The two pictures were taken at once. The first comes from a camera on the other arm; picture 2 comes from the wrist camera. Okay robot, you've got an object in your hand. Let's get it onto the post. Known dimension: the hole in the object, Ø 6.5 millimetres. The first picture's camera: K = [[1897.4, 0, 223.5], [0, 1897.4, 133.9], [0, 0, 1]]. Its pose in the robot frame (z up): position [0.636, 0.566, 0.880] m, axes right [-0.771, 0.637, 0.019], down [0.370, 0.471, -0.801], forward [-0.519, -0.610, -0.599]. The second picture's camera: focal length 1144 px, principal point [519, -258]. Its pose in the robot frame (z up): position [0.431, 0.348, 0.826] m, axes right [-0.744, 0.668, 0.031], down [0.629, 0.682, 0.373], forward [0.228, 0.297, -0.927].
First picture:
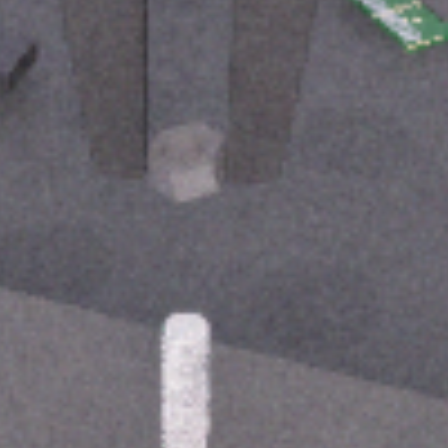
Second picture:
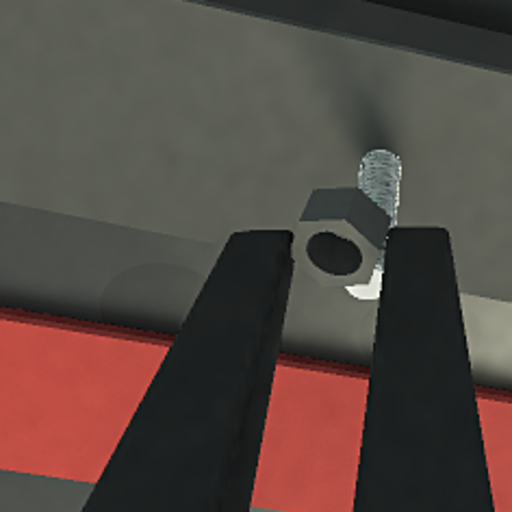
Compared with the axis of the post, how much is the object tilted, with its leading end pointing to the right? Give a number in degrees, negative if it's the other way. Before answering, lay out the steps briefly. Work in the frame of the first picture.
Leading end at [192, 177]
10 mm back along its center line: [177, 118]
If it were straight, that would be at [192, 117]
The difference has a component of 15.7 px to the left
At about 7.68 px/mm, that's 15.7 / 7.68 = 2.0 mm
Its rear end leans asin(2.0 / 10) = 12° that way, so its leading end points to the right
So: 12
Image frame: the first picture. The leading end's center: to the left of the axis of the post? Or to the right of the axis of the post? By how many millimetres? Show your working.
Leading end at [192, 177], post at [186, 326]
Gap along the axis ≈ 8.9 mm
Pushed straight on, it lands at [191, 228]
Its miss has a component of 4.3 px to the right
Scale that way ≈ 7.57 px/mm
Offset = 4.3 / 7.57 = 0.6 mm
So: Right, 0.6 mm
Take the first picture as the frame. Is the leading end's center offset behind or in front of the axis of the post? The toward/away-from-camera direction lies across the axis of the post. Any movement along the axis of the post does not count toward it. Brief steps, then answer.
The first picture: leading end at [192, 177], post at [186, 326]
The second picture: leading end at [348, 218], post at [367, 283]
Let g be the gap along the axis, d the offset away from the first picture's camera, and s the offset to the right in the first picture
s ≈ 0.6 mm
In the first picture it looks 19.8 mm out along the axis: 0.74 g + 0.68 d = 19.8
In the second picture it looks -6.6 mm out along the axis: 0.74 g - 0.67 d - 0.12 s = -6.6
Solving: g = 8.8 mm, d = 19.5 mm
So: Behind
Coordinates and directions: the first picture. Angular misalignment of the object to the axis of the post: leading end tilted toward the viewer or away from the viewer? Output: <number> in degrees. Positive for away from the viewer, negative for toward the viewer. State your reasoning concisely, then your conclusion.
If it were straight, the object would be seen about 52° from end-on
It's seen about 52° from end-on
Its rear end leans 52 - 52 = 0°
So: 0
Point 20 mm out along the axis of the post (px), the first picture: [187, 205]
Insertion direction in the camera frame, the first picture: [-0.02, 0.80, 0.60]
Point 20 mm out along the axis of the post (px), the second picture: [351, 428]
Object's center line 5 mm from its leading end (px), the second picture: [334, 253]
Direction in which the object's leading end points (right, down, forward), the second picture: [0.17, -0.39, 0.91]
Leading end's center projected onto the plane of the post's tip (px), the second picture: [356, 163]
